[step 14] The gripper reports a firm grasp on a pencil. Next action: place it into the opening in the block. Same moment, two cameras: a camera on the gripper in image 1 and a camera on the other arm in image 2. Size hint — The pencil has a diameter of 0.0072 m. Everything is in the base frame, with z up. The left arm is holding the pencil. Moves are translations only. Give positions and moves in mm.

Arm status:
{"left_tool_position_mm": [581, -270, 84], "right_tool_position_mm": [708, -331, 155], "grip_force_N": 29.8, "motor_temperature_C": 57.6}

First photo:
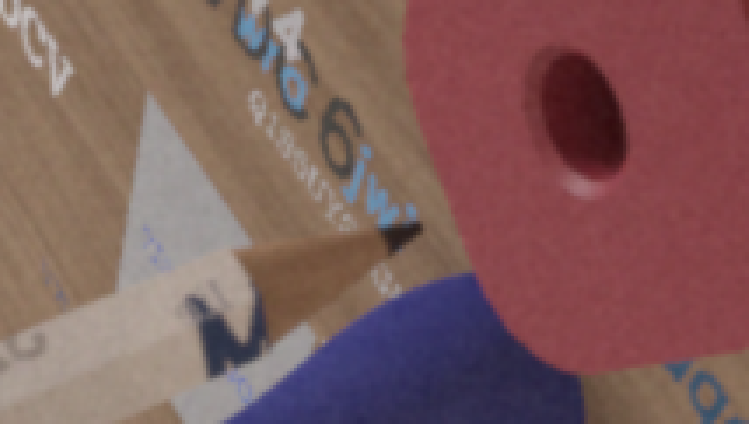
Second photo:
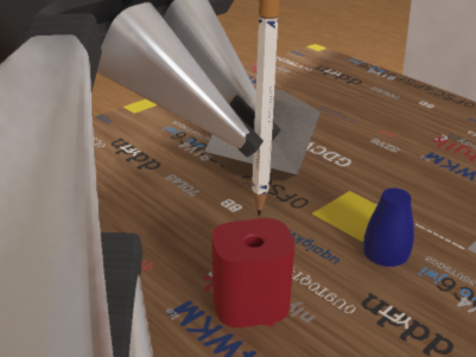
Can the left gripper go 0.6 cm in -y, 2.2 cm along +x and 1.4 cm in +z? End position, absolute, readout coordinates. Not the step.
[603, -276, 98]
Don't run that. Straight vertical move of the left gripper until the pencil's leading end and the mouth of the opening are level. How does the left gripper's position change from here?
[0, 0, -11]
